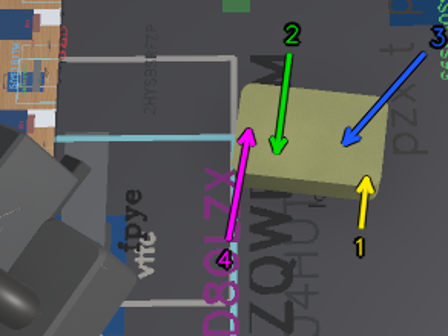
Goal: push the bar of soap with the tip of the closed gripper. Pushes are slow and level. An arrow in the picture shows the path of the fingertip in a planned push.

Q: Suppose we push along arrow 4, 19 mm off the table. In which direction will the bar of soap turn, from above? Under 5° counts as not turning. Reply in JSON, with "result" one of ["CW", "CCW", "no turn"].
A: {"result": "CW"}

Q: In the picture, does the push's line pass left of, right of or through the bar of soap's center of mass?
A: Left of it

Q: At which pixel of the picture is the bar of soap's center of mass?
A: [310, 142]

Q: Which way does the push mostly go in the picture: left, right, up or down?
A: up

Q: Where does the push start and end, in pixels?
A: From [228, 238] to [248, 130]
